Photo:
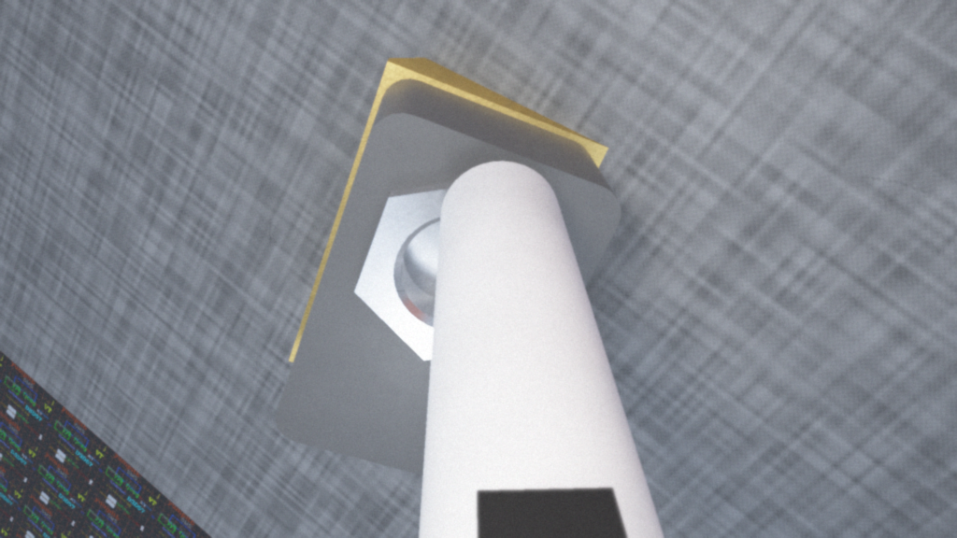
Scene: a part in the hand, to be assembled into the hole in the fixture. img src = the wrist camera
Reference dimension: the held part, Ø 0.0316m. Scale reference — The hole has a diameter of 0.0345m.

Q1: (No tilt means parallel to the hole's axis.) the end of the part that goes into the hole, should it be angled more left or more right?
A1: left
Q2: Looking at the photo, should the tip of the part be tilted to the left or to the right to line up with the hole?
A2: To the left.
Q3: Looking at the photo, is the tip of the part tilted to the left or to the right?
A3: To the right.
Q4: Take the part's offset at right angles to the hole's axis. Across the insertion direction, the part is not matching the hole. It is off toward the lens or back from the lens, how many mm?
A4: Toward the lens, 18.9 mm.
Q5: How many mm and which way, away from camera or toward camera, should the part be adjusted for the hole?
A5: 18.9 mm away from the camera.
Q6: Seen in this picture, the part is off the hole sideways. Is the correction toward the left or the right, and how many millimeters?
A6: Toward the left, 12.6 mm
